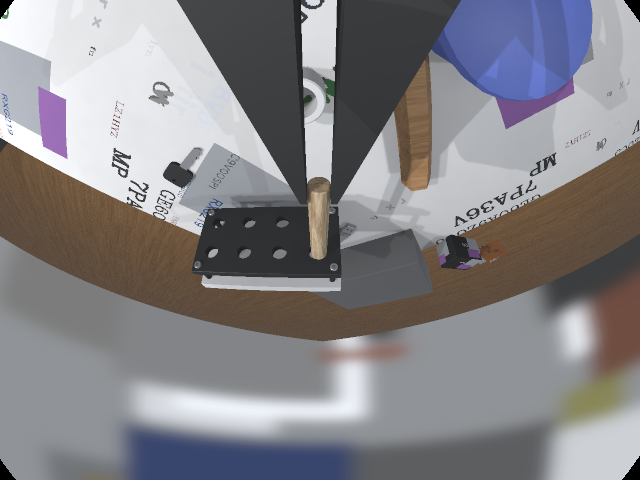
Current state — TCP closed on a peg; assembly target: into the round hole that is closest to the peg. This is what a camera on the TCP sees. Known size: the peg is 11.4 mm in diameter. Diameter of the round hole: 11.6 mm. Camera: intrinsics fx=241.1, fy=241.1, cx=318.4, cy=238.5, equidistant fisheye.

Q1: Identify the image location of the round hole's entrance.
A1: [316, 252]
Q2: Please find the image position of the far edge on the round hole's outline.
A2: [316, 245]
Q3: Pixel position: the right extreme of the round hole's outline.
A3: [324, 251]
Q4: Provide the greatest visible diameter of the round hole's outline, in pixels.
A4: 15 px
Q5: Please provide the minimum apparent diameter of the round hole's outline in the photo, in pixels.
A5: 14 px
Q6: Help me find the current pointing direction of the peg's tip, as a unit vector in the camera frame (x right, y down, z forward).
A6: [0.00, 0.47, 0.88]
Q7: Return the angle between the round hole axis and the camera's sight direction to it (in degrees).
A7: 28°
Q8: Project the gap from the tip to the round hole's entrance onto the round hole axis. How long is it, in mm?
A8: 4.6 mm
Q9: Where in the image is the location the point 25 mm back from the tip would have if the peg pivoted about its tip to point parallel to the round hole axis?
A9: [318, 234]
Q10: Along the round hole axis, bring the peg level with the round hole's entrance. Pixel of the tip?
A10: [318, 255]
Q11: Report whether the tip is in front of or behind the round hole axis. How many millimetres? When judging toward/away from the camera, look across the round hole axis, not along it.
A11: In front, 2.9 mm
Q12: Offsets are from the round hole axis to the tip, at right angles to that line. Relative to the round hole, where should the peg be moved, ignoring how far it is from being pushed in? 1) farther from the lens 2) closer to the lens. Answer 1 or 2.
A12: 1
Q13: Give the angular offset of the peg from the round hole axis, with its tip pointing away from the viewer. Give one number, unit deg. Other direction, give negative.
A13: 3
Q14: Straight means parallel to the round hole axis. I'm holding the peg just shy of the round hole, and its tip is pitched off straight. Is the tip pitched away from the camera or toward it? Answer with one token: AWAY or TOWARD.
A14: AWAY
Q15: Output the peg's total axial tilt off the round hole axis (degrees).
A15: 3°
